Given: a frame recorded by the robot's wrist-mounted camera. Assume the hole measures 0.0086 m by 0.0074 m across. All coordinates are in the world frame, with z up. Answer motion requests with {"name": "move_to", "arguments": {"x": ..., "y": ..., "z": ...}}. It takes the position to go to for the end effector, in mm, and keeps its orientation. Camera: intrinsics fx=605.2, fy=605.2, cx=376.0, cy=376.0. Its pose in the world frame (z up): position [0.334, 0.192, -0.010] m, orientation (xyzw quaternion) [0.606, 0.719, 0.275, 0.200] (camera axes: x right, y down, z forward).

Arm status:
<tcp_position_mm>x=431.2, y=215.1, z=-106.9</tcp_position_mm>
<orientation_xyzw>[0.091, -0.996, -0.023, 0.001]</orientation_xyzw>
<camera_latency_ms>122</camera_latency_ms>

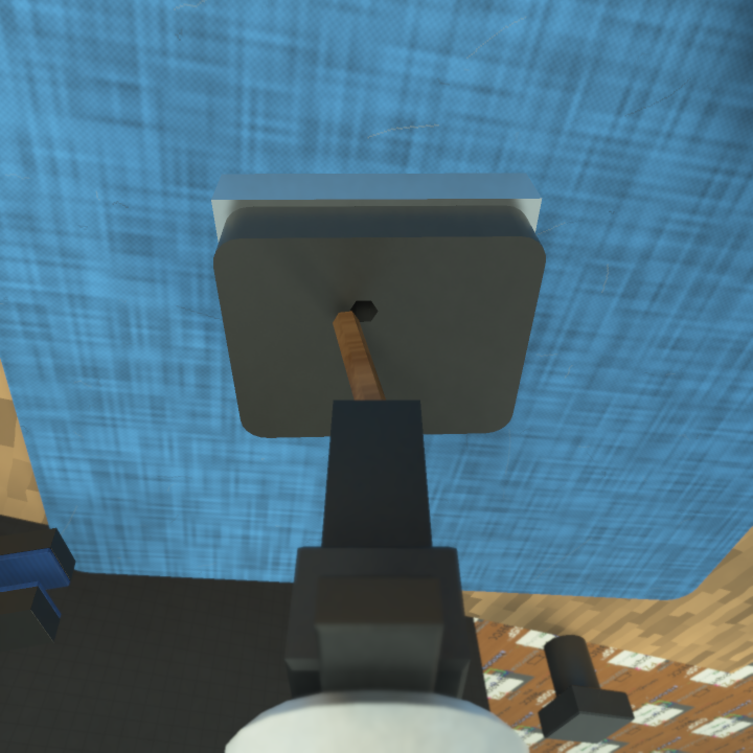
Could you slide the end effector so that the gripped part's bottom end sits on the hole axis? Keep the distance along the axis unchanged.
{"name": "move_to", "arguments": {"x": 428.5, "y": 220.0, "z": -106.9}}
